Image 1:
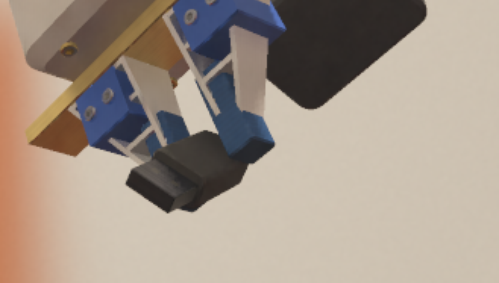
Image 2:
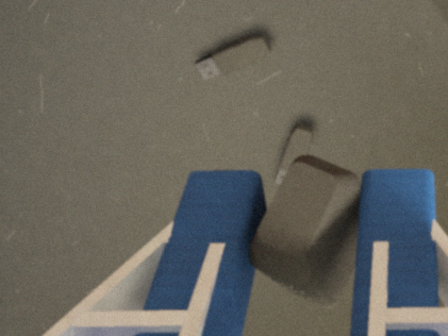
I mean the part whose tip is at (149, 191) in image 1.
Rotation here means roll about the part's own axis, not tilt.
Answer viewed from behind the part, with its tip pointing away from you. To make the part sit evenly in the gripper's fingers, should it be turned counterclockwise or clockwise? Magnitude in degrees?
counterclockwise, 22.9 degrees
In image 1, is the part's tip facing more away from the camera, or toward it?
toward
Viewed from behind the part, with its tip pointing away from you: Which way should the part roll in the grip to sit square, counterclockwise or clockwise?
counterclockwise
